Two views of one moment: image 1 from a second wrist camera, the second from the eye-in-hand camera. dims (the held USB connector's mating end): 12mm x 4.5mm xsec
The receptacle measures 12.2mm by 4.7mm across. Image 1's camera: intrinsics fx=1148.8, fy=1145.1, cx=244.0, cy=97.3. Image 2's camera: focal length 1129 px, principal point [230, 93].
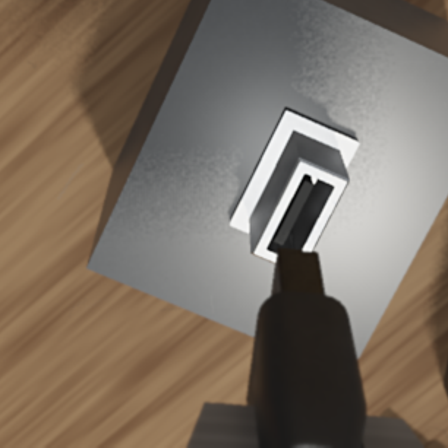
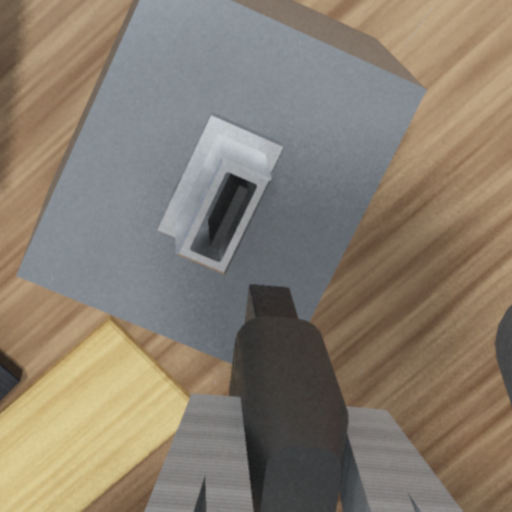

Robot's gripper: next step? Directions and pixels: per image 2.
Twist the held USB connector 18 deg clockwise, as seen from its rear end. Move the held USB connector 0.27 cm to the left and 0.35 cm toward the viewer. Then slide it straight in.
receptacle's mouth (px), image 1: [300, 218]
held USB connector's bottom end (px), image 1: [290, 299]
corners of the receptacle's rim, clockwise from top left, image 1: [304, 171], [336, 185], [296, 263], [264, 249]
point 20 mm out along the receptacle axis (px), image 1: [312, 282]
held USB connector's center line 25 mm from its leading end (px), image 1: [304, 436]
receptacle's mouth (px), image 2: [223, 217]
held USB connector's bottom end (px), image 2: [263, 336]
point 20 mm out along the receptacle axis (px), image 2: [229, 272]
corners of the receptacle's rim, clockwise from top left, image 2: [226, 171], [258, 184], [220, 263], [188, 249]
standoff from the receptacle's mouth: 3.09 cm
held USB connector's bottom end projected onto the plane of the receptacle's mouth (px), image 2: [246, 239]
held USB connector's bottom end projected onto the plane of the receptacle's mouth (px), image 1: [276, 196]

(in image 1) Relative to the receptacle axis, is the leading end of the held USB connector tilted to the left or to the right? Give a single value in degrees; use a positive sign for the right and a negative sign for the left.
1

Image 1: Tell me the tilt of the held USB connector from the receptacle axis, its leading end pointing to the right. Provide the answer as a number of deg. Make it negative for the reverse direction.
1
